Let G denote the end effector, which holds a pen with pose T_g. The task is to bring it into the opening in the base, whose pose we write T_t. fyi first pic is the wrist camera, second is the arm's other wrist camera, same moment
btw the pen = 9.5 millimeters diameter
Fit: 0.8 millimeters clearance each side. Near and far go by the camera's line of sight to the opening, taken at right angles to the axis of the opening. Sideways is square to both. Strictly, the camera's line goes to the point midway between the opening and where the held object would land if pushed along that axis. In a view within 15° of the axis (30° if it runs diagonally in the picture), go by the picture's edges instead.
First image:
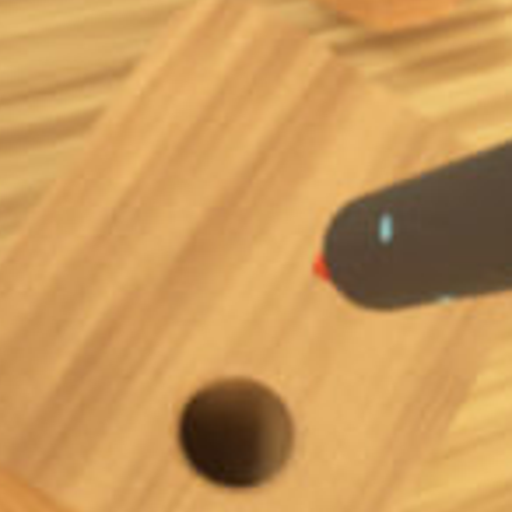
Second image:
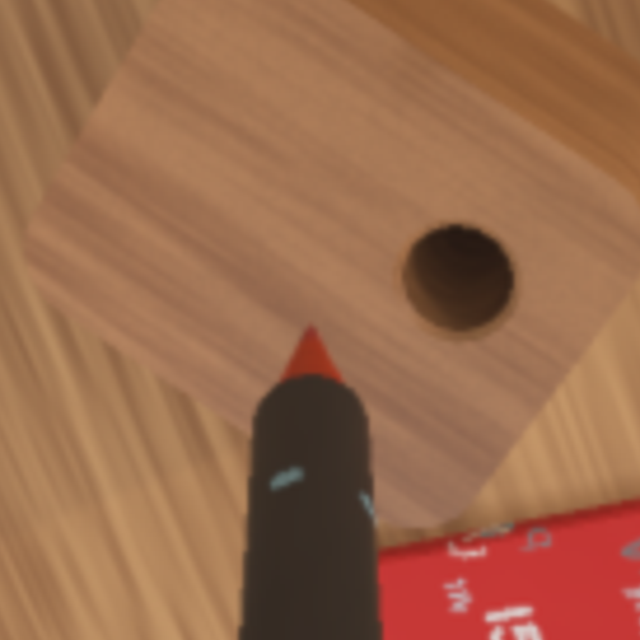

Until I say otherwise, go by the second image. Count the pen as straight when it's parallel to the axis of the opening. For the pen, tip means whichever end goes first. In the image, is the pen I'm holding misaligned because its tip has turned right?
No

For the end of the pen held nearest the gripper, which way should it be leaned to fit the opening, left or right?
left
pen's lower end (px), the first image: [316, 269]
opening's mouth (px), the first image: [239, 430]
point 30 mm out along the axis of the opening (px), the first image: [325, 364]
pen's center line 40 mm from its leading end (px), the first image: [455, 232]
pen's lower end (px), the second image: [310, 330]
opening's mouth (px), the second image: [456, 281]
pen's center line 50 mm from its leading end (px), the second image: [310, 608]
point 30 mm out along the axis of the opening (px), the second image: [412, 394]
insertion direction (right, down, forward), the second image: [0.18, -0.35, 0.92]
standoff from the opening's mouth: 21 mm
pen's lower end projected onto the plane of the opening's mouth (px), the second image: [352, 256]
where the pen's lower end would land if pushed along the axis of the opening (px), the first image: [257, 325]
